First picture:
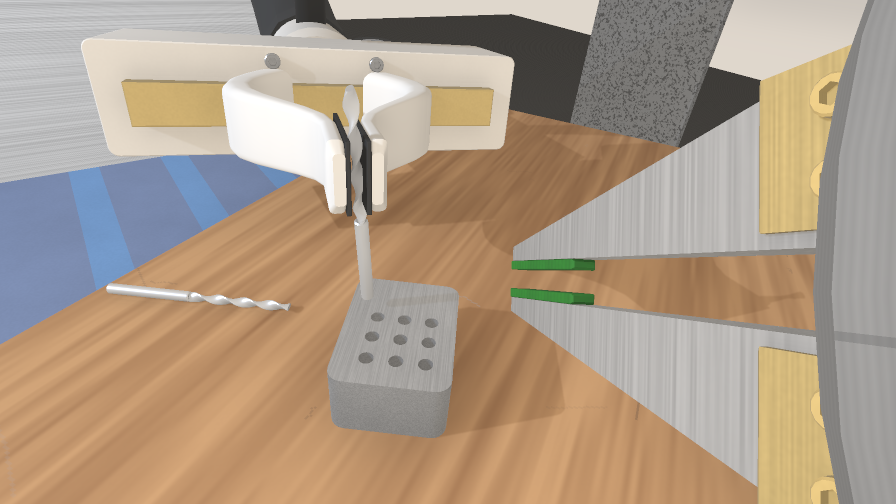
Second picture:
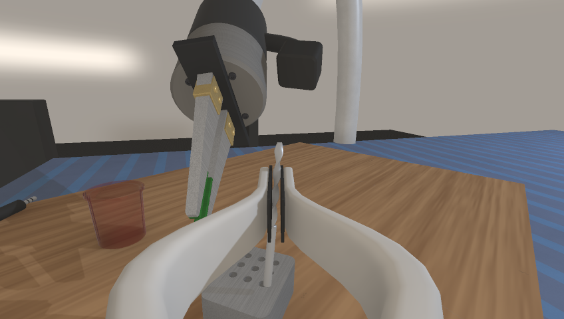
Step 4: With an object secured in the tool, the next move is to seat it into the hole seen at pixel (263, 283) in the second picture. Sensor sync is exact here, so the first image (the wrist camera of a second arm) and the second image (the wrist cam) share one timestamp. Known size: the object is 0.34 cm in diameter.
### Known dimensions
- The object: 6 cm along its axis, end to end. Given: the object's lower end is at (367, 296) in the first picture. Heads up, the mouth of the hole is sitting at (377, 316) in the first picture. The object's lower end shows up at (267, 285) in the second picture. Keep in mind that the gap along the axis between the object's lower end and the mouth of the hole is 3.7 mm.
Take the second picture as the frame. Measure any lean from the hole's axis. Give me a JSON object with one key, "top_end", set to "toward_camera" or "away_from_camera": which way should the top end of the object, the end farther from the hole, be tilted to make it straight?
{"top_end": "toward_camera"}
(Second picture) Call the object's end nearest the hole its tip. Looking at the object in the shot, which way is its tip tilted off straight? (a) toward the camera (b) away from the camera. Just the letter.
a
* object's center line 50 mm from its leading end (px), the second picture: (277, 168)
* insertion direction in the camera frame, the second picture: [-0.02, 0.96, 0.28]
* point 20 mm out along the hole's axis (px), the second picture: (263, 244)
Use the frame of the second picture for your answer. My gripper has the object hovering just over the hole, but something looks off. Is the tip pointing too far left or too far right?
Too far left.
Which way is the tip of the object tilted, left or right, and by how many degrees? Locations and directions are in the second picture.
Left, 4 degrees
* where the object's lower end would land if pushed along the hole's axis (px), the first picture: (367, 306)
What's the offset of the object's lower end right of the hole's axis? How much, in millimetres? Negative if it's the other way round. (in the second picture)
1.8
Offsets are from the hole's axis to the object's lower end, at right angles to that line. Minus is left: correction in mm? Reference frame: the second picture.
-1.8 mm
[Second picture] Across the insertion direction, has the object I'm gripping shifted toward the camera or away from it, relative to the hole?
It has shifted toward the camera.
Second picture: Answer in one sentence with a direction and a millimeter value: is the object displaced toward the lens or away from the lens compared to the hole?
It is displaced 5.0 mm toward the lens.
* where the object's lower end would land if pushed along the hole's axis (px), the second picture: (267, 292)
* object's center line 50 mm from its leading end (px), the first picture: (353, 134)
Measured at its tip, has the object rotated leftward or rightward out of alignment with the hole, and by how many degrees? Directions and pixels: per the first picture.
Rightward, 3°
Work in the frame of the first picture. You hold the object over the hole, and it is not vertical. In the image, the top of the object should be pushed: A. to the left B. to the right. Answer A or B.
B
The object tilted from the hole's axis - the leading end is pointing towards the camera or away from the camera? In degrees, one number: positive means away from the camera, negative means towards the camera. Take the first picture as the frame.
6
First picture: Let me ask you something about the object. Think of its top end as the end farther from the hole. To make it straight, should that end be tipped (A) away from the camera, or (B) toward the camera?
A
